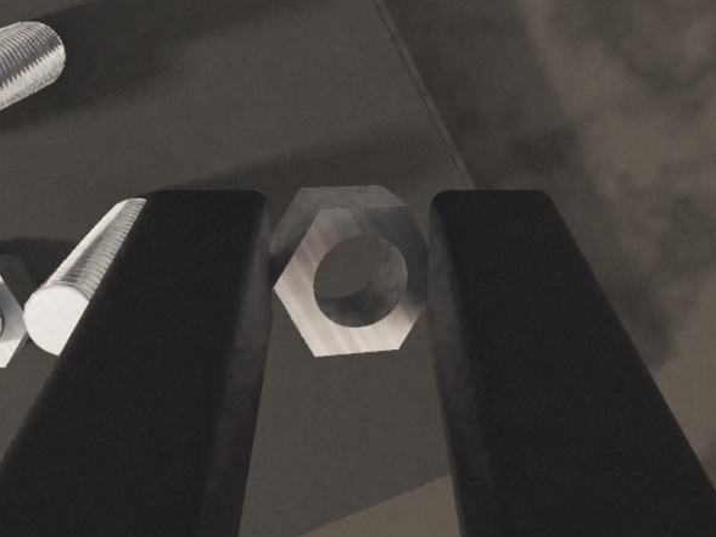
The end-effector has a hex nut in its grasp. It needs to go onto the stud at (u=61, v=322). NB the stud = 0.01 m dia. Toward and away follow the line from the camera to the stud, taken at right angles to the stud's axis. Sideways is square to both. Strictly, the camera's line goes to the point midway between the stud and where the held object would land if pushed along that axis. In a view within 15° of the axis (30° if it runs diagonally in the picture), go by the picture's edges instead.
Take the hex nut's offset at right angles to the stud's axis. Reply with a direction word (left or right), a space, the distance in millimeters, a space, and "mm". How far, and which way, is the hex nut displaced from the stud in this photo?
right 24 mm
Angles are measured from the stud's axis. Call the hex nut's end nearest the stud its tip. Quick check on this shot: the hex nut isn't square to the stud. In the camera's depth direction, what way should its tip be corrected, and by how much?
Toward the camera, 10°
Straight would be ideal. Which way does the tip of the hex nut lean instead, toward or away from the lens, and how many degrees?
Away from the lens, 10°
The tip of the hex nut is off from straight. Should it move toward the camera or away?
toward
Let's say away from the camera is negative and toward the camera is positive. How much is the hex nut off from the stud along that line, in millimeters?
+27 mm
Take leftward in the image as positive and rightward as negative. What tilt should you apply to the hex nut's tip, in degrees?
-18°
